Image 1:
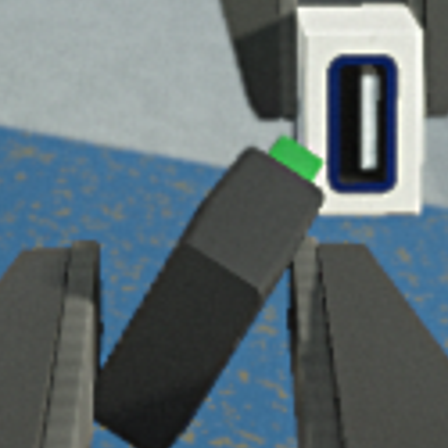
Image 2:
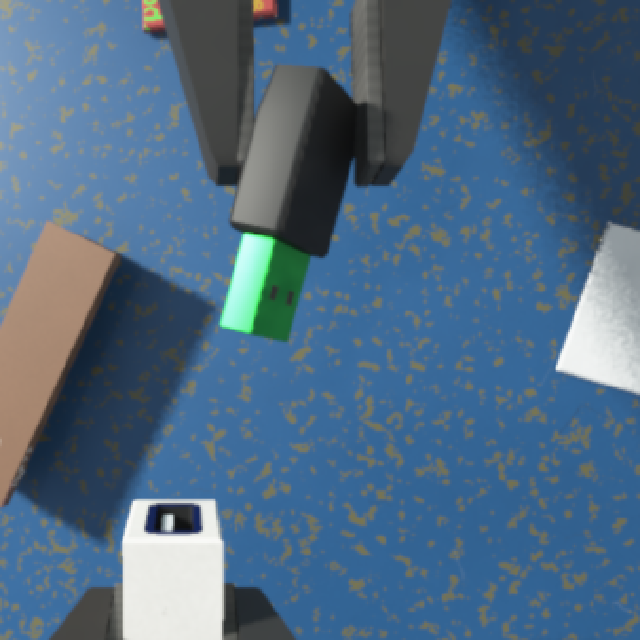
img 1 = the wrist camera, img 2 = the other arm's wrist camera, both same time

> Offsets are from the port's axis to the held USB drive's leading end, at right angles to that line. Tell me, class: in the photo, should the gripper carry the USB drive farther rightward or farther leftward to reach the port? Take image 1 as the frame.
It should carry it farther rightward.
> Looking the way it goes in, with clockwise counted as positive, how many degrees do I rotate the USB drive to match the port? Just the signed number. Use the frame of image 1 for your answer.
-30
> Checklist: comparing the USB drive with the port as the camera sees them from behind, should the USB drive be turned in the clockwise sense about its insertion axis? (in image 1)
No
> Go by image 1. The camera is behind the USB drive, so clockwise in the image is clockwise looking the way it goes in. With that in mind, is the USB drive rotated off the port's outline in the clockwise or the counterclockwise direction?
It's rotated off in the clockwise direction.
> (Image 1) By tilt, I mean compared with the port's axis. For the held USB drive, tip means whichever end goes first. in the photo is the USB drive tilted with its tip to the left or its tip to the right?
right
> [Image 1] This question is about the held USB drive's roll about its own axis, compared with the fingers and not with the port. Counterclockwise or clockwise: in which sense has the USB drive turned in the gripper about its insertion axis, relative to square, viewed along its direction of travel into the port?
Clockwise
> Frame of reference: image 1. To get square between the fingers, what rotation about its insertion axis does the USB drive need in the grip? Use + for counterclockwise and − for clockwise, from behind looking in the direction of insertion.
30°
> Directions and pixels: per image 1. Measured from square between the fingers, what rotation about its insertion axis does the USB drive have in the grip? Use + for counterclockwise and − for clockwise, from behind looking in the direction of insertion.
-30°
